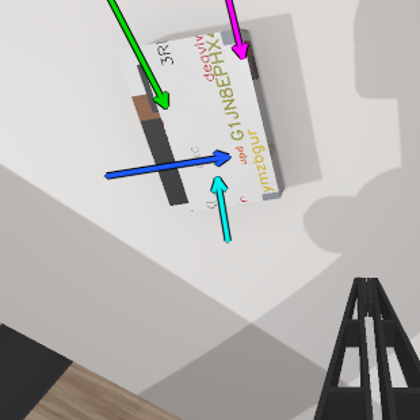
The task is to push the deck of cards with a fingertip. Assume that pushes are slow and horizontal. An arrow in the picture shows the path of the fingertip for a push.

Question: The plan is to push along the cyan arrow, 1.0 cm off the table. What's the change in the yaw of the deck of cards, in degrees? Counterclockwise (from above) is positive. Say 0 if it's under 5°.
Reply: 0
